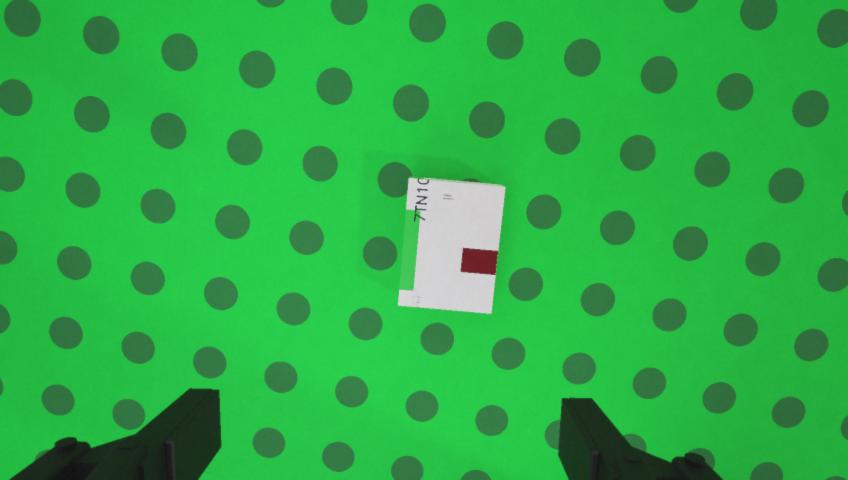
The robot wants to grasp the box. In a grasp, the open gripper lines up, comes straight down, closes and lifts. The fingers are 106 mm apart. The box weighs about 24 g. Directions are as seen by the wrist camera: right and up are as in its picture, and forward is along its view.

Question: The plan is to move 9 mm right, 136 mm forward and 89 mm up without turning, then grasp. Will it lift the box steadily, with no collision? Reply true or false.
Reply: true

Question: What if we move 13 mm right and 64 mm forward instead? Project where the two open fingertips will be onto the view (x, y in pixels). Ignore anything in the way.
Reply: (305, 369) and (552, 375)

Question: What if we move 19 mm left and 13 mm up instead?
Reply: (161, 375) and (499, 384)

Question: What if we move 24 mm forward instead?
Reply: (245, 396) and (543, 404)

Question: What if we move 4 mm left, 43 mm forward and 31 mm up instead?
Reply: (252, 303) and (522, 310)
